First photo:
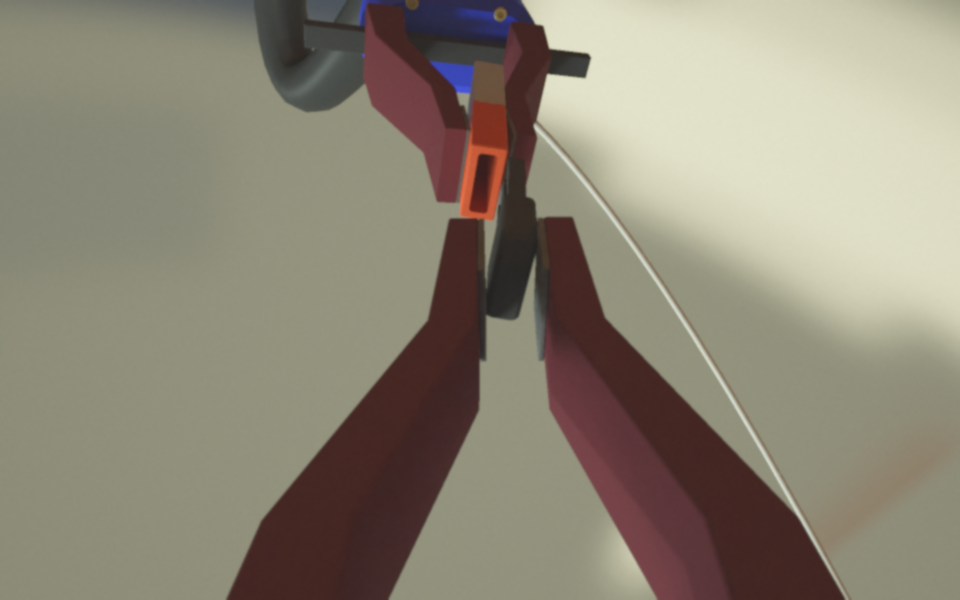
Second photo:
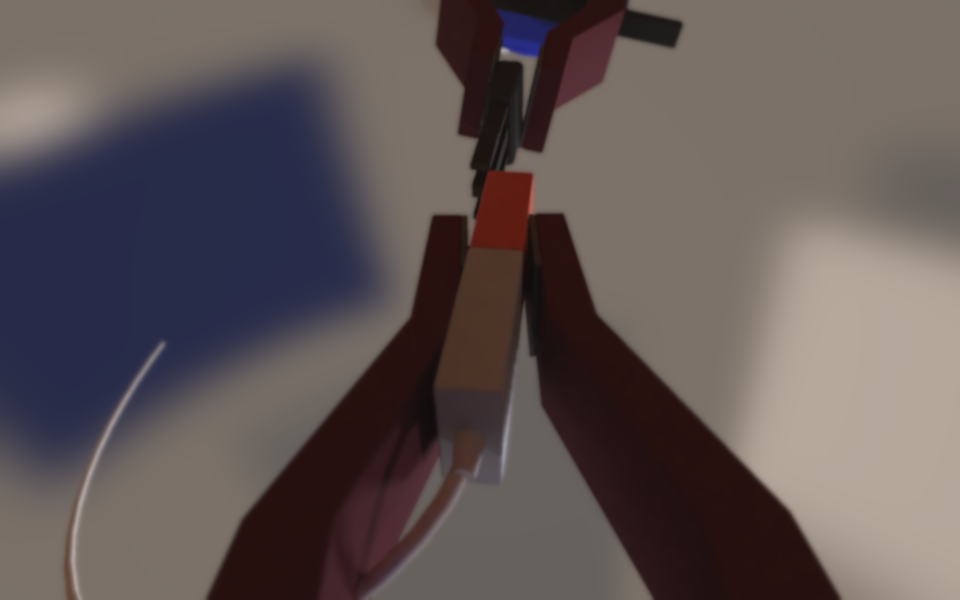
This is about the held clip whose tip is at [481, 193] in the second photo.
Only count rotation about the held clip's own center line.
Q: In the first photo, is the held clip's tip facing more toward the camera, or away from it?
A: Away
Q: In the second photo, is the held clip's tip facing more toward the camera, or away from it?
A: Toward
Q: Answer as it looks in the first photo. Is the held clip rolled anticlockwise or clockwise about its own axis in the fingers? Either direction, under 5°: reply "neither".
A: Clockwise
